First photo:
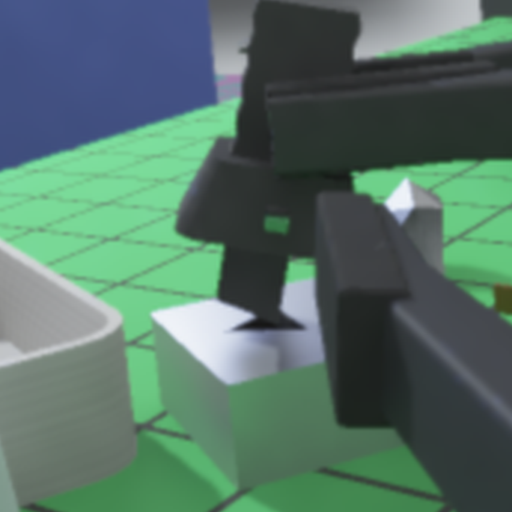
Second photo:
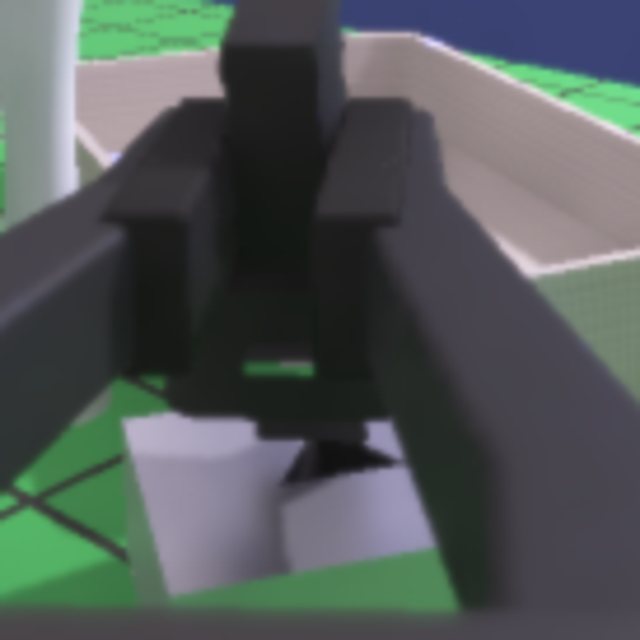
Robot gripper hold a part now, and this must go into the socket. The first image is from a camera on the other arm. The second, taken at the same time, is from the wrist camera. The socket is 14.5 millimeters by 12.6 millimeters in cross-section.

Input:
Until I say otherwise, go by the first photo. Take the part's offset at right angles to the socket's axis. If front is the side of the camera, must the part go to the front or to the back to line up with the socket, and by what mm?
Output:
To the back, 2.5 mm.
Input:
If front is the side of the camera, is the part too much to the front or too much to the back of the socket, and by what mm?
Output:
Too much to the front, 2.5 mm.
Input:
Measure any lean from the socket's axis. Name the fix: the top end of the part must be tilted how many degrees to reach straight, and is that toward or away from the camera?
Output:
2 degrees away from the camera
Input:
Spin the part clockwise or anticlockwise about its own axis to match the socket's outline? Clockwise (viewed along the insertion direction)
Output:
Anticlockwise
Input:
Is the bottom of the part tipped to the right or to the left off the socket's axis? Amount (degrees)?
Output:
Left, 15°
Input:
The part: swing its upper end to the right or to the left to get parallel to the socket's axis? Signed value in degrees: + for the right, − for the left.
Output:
-15
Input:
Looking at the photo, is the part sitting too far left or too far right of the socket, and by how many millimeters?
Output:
Too far left, 2.1 mm
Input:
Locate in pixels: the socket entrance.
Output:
(269, 322)
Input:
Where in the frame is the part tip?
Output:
(256, 308)
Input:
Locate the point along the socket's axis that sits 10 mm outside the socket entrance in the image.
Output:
(264, 272)
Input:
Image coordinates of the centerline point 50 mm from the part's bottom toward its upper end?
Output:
(300, 50)
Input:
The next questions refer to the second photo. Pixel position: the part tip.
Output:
(316, 419)
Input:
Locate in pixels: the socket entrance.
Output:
(335, 456)
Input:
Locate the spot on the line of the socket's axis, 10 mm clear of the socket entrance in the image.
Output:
(334, 382)
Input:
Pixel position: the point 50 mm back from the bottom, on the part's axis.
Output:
(286, 76)
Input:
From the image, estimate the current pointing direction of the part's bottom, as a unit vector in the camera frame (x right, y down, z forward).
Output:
[0.03, 0.91, 0.42]
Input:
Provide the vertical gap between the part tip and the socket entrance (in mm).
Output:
3.9 mm
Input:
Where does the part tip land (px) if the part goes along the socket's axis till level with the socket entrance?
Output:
(317, 447)
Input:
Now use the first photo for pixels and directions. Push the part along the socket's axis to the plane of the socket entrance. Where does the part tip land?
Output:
(258, 327)
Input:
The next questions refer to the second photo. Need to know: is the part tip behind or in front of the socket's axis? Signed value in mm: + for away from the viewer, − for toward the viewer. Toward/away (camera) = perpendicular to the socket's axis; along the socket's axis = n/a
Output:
2.4
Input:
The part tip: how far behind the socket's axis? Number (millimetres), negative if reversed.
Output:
2.4
